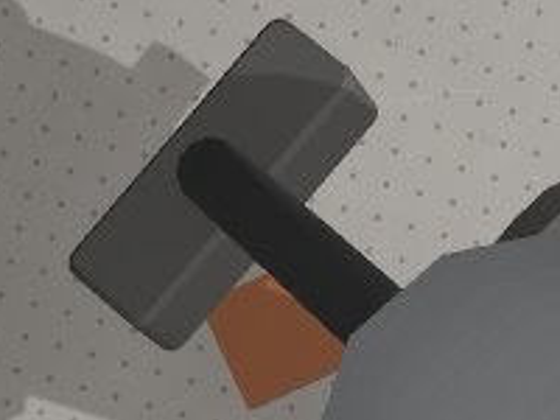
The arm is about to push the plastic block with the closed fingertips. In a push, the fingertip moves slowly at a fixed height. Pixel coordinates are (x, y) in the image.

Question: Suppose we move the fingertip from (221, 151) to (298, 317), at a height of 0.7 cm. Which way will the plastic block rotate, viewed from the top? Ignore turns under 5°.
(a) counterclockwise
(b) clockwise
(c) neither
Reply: b
